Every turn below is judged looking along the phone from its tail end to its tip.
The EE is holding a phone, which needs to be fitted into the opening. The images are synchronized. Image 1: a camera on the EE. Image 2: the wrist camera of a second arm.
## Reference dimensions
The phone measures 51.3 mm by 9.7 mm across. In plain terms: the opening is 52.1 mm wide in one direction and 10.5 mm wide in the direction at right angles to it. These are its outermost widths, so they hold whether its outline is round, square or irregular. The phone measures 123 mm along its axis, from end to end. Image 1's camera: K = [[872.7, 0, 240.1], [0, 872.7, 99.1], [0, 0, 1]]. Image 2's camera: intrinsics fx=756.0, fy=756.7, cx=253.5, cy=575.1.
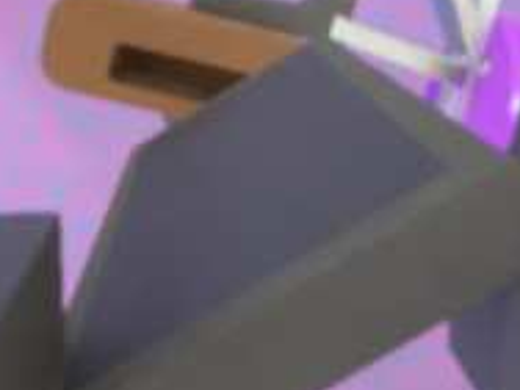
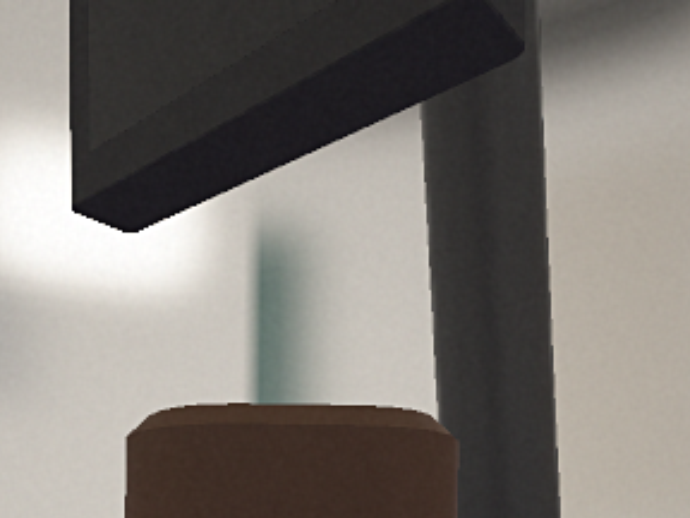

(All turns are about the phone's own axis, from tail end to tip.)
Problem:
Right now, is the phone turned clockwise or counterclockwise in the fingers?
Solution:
counterclockwise
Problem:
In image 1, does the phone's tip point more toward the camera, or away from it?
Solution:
away
